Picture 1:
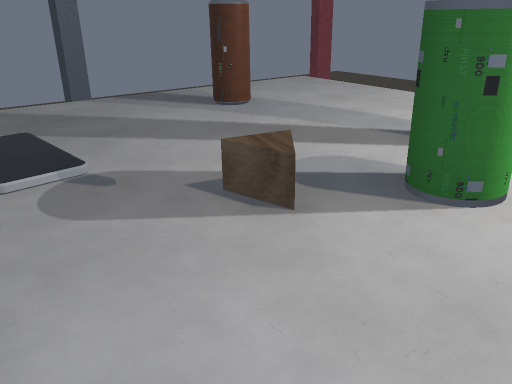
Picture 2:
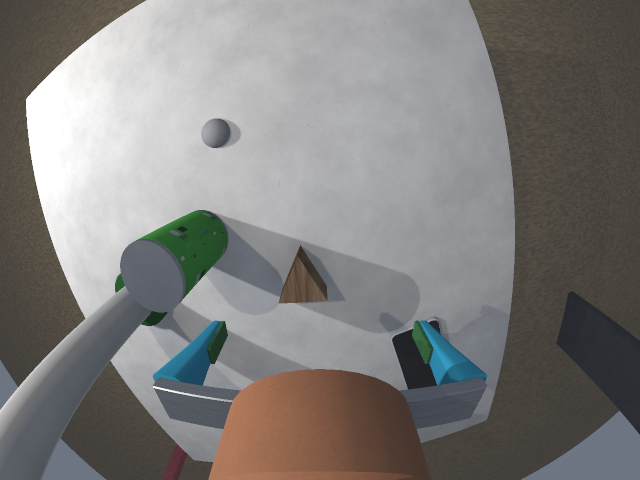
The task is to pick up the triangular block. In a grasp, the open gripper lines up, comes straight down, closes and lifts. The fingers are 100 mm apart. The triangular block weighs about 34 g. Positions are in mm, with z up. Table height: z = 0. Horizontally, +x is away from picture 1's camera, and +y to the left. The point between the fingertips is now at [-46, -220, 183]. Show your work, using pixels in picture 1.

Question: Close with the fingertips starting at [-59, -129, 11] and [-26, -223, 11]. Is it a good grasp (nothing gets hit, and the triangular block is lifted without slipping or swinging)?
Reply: Open fingertips: [107, 219] and [274, 194]
Their height above the table: 11 mm
Way in: a finger hits the triangular block at [281, 151].
Answer: No
